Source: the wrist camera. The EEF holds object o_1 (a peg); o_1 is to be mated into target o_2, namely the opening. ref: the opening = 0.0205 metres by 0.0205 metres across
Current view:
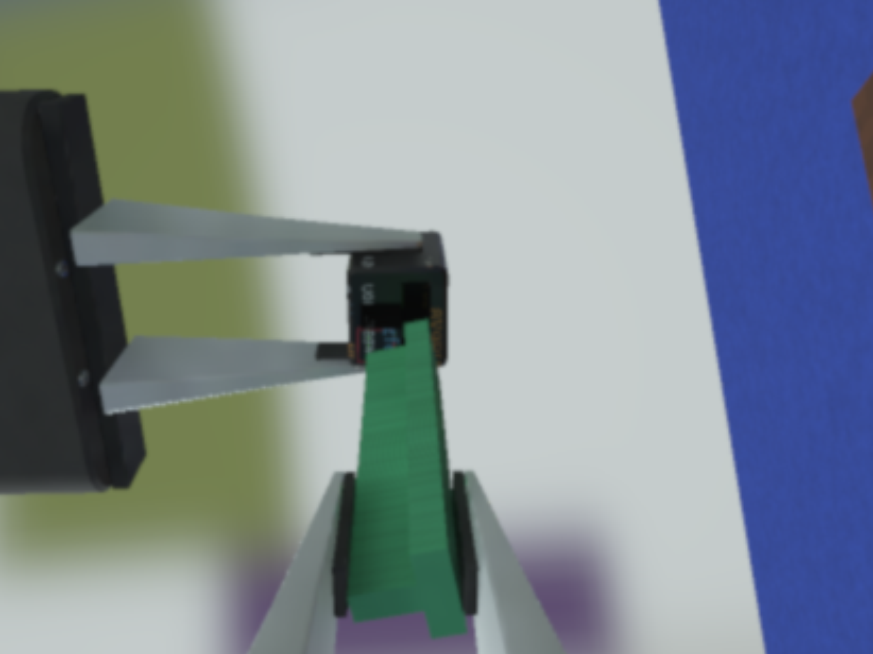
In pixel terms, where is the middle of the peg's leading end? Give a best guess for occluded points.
(401, 356)
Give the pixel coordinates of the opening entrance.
(395, 315)
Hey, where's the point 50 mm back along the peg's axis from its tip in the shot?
(402, 452)
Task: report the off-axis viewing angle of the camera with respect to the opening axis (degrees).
22 degrees
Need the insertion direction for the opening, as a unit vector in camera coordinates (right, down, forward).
[0.00, -0.42, 0.91]
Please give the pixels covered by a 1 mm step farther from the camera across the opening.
3.2
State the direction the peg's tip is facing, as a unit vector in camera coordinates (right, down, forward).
[0.00, -0.42, 0.91]
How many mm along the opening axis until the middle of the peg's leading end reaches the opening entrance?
15.5 mm
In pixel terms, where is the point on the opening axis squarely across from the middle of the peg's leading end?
(395, 337)
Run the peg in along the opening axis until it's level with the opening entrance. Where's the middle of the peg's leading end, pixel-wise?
(401, 333)
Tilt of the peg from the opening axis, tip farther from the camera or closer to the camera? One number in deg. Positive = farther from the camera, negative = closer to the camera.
0
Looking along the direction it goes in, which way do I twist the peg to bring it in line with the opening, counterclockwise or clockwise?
Twist it 11° clockwise.
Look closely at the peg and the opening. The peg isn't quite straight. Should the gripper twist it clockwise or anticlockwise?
clockwise
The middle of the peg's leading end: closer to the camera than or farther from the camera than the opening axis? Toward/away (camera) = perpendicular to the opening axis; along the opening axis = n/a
farther
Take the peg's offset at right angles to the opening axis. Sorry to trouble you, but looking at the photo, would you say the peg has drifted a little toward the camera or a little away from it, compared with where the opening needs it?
away
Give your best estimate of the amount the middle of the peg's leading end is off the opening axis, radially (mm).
5.8 mm
